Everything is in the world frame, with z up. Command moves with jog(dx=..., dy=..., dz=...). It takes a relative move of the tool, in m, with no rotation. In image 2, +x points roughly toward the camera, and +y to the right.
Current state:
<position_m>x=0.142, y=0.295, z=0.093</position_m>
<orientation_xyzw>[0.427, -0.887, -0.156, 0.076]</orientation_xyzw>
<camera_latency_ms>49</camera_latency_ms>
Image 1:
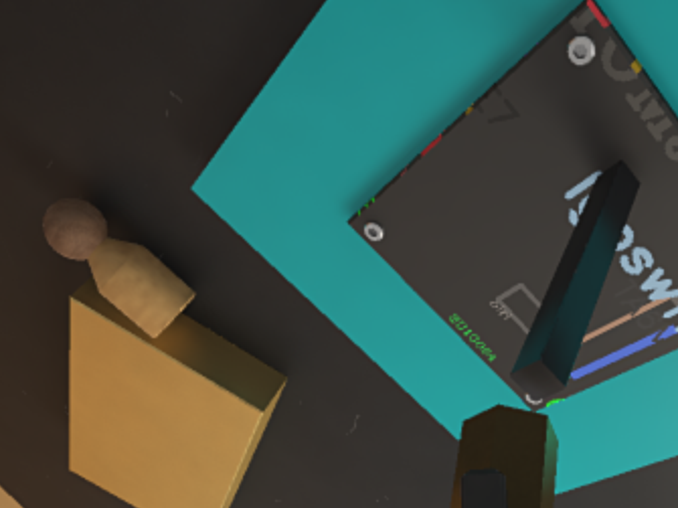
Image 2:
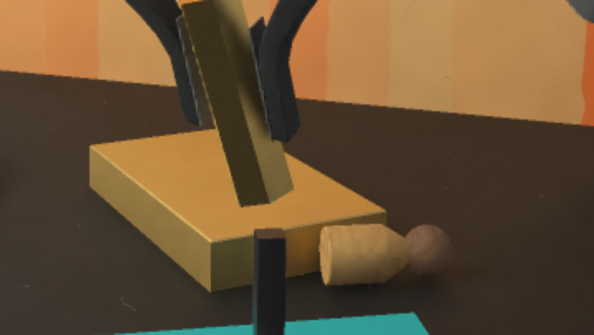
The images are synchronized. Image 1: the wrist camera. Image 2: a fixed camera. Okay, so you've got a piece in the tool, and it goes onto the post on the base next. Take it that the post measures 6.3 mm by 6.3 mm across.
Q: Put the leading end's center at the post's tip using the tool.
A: jog(dx=0.003, dy=0.001, dz=-0.008)
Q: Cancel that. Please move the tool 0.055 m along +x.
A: jog(dx=0.055, dy=0.000, dz=0.000)
